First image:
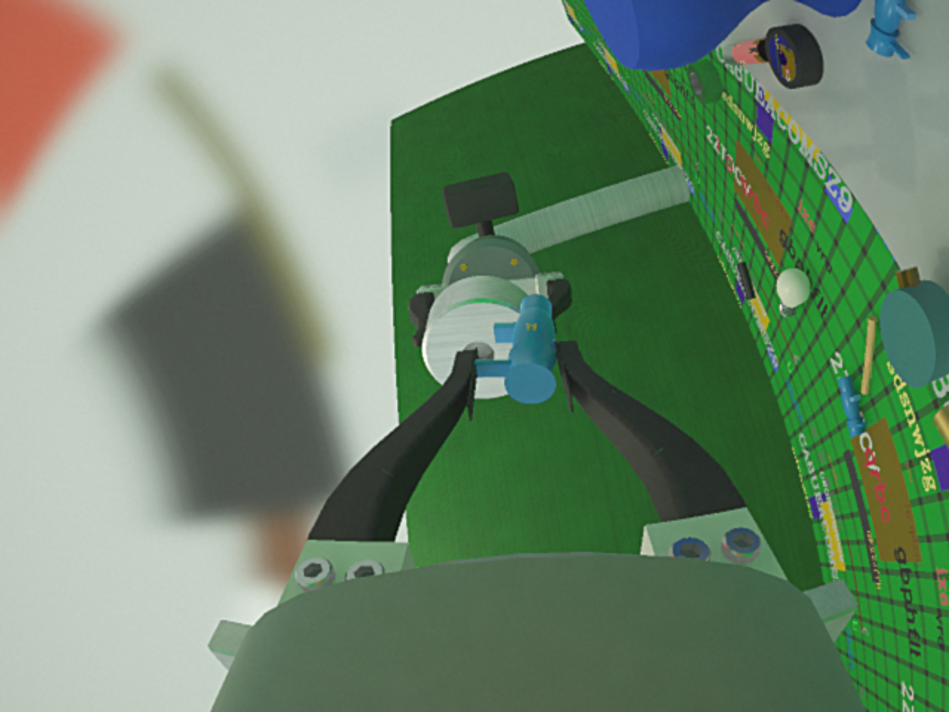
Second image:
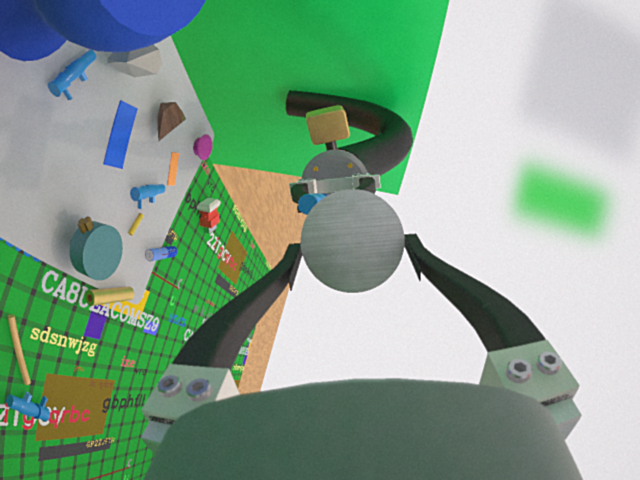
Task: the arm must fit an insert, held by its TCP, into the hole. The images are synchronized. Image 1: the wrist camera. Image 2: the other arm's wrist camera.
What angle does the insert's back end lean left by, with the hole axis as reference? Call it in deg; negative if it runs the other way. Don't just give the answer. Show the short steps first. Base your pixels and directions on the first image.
Tip at (536, 306)
30 mm back along its center line: (532, 352)
If it were straight, that would be at (543, 351)
The difference has a component of 11.0 px left
At about 3.09 px/mm, that's 11.0 / 3.09 = 3.6 mm
Its back end leans asin(3.6 / 30) = 7° that way, so its tip points right
Answer: +7

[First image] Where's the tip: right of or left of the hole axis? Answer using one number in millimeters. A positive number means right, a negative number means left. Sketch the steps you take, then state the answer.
Tip at (536, 306), hole at (478, 355)
Gap along the axis ≈ 1.6 mm
Pushed straight in, it lands at (535, 304)
Its miss has a component of 59.9 px right
Scale that way ≈ 2.55 px/mm
Offset = 59.9 / 2.55 = 23.5 mm
Answer: +23.5

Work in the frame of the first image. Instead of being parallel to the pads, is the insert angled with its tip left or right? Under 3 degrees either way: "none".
right

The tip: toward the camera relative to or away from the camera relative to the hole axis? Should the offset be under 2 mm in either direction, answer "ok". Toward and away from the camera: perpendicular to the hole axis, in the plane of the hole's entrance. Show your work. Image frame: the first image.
Tip at (536, 306), hole at (478, 355)
Gap along the axis ≈ 1.6 mm
Pushed straight in, it lands at (535, 304)
Its miss has a component of 47.6 px toward the camera
Scale that way ≈ 2.17 px/mm
Offset = 47.6 / 2.17 = 21.9 mm
Answer: toward

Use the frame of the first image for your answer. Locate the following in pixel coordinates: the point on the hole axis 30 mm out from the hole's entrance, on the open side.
(476, 403)

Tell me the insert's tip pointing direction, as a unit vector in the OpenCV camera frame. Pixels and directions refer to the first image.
[0.15, -0.57, 0.80]

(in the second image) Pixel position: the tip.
(307, 204)

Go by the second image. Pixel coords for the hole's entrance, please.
(356, 238)

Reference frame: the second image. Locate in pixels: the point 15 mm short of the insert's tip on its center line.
(314, 204)

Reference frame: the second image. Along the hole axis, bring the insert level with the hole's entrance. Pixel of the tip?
(307, 204)

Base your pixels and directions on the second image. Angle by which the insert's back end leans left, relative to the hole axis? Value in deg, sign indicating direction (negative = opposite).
-7

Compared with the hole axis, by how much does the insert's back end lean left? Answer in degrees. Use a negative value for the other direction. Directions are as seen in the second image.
-7
